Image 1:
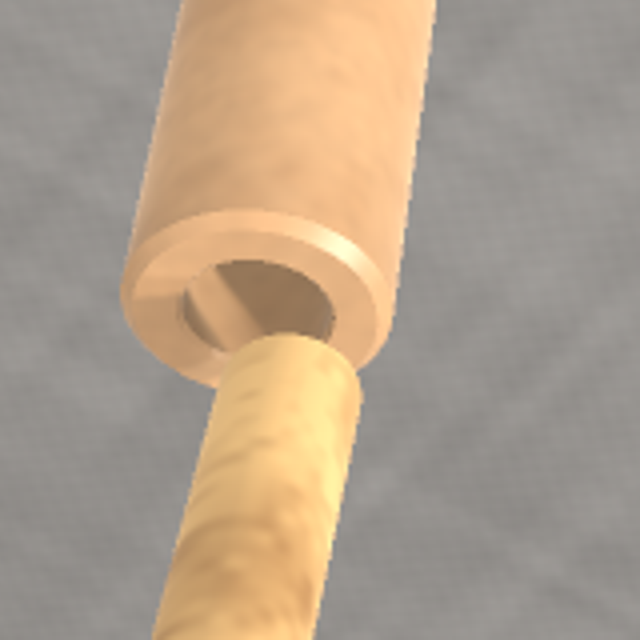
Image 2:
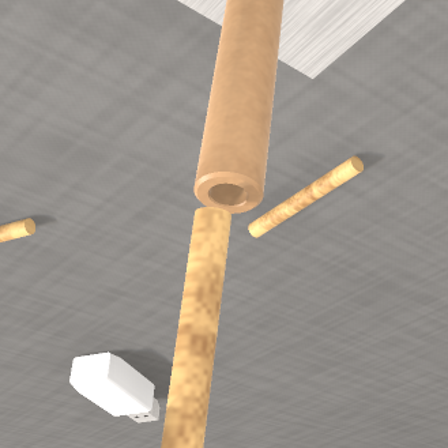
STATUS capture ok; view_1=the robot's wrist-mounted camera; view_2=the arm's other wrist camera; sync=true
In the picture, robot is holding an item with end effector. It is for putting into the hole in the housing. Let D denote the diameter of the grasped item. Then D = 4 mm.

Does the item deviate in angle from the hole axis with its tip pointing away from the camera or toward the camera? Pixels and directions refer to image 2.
toward
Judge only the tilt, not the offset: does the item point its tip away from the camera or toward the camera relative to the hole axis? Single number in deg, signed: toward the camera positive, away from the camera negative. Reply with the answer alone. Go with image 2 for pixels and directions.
13
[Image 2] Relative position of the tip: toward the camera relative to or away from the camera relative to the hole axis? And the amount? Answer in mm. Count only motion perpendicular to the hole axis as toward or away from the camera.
0.1 mm toward
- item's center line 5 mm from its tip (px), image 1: [263, 507]
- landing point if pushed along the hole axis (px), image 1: [302, 317]
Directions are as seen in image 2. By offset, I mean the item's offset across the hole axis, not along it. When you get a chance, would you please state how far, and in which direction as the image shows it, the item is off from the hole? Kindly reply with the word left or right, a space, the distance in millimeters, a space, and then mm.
left 1.4 mm
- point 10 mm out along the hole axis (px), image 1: [204, 603]
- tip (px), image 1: [290, 393]
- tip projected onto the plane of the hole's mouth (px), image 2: [216, 193]
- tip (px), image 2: [213, 214]
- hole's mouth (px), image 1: [255, 314]
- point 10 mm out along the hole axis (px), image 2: [217, 272]
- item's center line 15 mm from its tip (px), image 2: [195, 351]
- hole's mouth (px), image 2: [228, 195]
